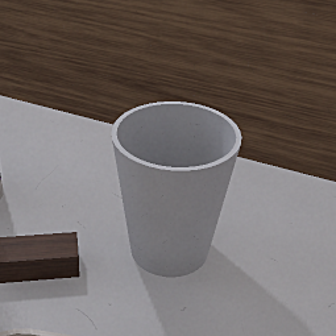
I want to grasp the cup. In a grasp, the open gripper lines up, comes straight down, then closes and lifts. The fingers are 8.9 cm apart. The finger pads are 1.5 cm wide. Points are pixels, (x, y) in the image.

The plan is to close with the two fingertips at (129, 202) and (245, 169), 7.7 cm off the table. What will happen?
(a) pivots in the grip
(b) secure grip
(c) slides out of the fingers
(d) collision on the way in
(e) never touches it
b
